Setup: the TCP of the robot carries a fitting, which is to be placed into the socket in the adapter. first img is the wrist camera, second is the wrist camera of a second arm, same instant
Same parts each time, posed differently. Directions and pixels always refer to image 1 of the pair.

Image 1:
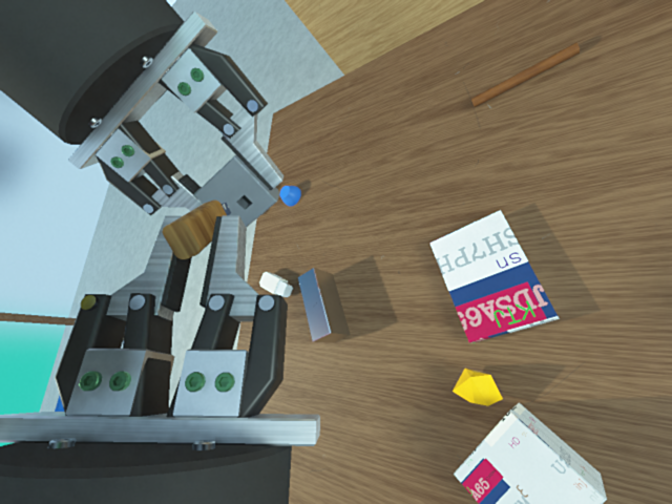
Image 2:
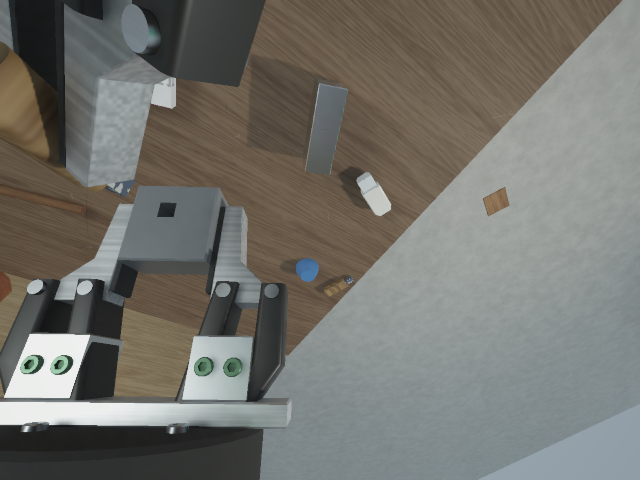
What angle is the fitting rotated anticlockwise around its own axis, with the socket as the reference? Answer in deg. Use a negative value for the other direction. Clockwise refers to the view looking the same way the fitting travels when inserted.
-20.0
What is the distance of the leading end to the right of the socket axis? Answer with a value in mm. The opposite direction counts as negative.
-3
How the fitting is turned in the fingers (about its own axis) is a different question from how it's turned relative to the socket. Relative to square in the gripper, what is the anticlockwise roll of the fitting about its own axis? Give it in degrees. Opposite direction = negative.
18.7
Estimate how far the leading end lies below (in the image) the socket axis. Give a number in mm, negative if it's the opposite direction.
-4
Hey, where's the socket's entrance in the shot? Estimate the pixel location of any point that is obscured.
x=244, y=202
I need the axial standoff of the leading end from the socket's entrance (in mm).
23

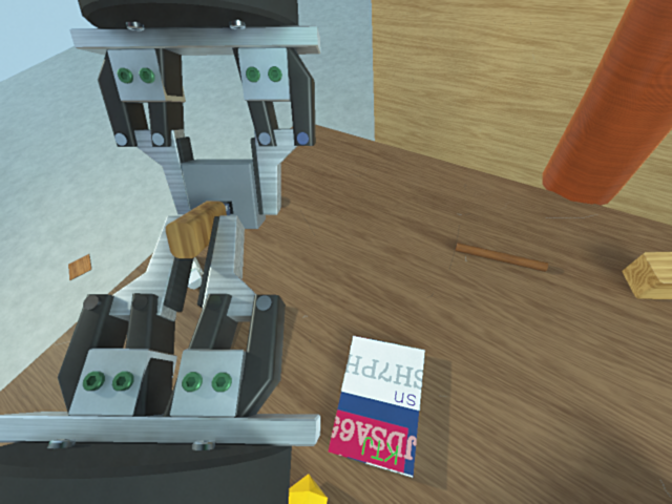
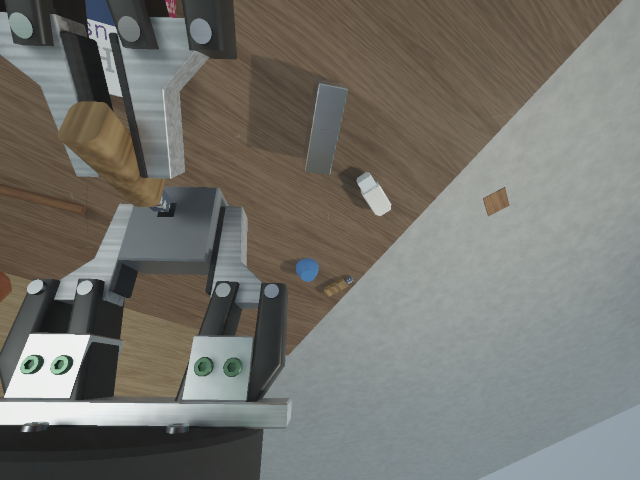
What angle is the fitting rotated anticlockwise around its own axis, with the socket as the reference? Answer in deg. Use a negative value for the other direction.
0.0
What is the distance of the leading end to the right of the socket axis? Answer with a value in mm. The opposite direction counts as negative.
0
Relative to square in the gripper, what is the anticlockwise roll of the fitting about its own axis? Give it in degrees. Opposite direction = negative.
0.0
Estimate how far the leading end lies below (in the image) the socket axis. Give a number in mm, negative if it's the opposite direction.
0
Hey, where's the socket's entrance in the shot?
x=226, y=207
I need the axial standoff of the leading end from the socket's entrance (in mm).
3

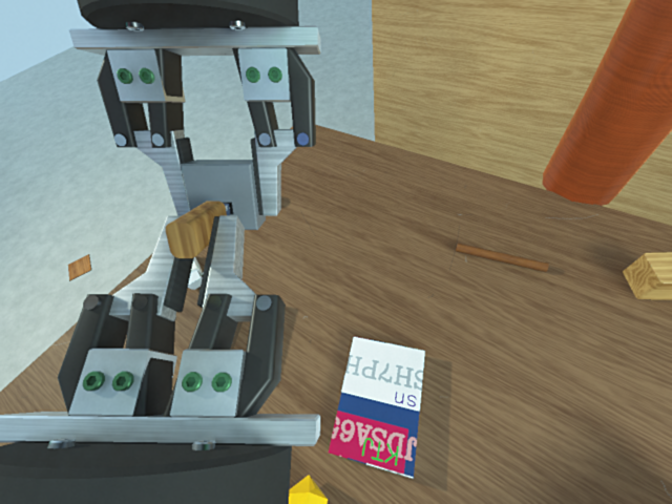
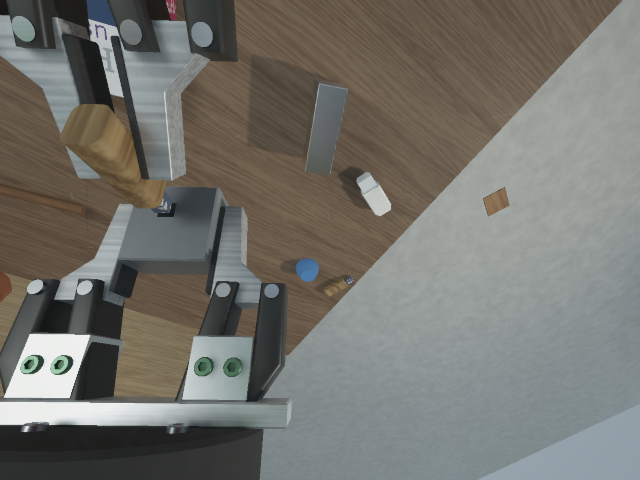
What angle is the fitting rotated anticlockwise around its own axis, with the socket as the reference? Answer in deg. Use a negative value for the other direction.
0.0
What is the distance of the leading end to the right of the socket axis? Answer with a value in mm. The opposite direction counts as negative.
0
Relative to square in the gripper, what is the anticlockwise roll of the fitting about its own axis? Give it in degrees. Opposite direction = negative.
0.0
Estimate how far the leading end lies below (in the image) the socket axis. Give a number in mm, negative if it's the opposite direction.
0
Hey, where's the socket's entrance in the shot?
x=226, y=208
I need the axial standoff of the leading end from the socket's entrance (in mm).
2

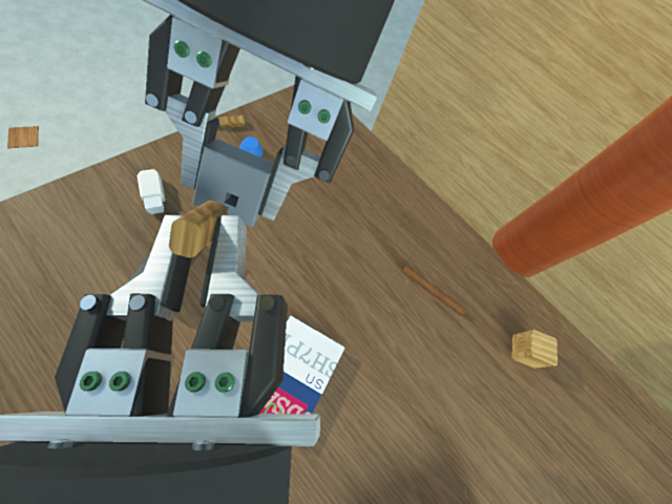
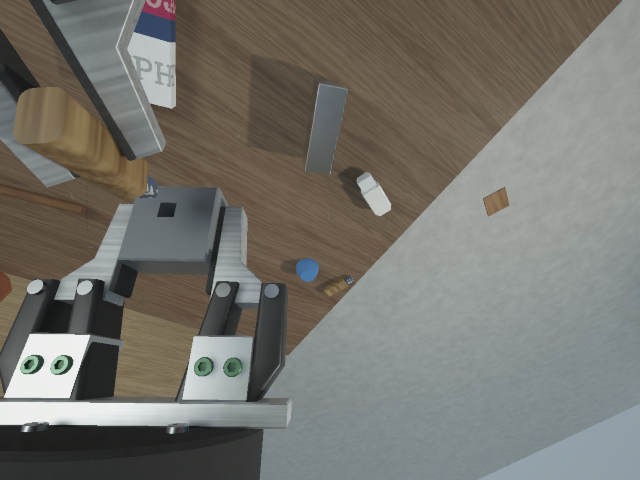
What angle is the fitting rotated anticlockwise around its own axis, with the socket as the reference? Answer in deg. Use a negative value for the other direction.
5.8
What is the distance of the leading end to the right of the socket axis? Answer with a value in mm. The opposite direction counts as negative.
0
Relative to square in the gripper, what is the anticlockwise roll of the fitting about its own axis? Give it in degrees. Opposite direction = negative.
-17.9
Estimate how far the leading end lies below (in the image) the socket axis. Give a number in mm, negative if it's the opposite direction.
0
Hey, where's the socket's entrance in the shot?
x=231, y=199
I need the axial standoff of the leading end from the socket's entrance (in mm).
12
